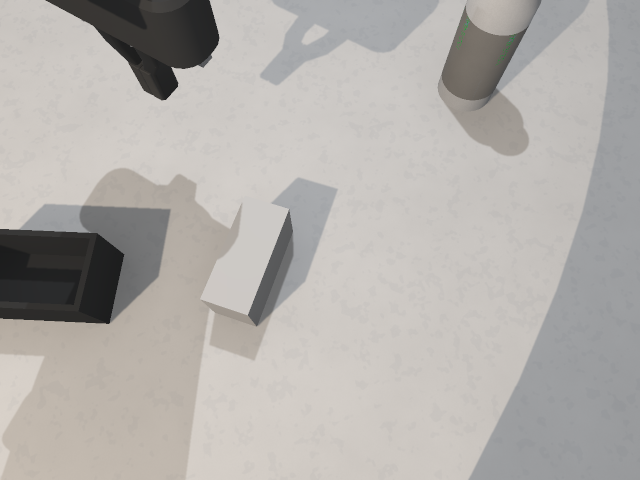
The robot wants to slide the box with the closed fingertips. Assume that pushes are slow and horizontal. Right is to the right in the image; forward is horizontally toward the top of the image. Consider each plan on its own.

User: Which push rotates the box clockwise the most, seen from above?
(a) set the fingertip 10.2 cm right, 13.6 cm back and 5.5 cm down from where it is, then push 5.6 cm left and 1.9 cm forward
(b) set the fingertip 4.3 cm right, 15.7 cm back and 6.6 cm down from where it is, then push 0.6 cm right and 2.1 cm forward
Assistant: (a)

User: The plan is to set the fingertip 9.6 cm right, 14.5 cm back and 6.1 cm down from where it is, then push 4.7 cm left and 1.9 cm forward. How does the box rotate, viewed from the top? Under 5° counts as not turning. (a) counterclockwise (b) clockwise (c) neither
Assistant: b

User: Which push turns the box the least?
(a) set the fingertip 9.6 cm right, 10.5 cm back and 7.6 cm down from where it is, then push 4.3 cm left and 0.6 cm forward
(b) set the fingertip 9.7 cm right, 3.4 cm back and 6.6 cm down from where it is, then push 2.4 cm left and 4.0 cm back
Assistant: (b)

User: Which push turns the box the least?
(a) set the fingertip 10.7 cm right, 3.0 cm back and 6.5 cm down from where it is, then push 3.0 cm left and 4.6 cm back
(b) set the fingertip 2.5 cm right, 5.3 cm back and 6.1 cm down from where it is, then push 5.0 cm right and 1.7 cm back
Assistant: (a)

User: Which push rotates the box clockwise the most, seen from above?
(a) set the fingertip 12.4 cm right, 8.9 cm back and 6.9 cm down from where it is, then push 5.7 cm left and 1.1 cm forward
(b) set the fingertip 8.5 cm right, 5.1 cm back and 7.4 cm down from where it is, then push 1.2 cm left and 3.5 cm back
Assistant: (b)

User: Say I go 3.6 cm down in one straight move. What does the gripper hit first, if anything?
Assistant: Nothing

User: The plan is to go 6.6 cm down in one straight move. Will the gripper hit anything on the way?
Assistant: No
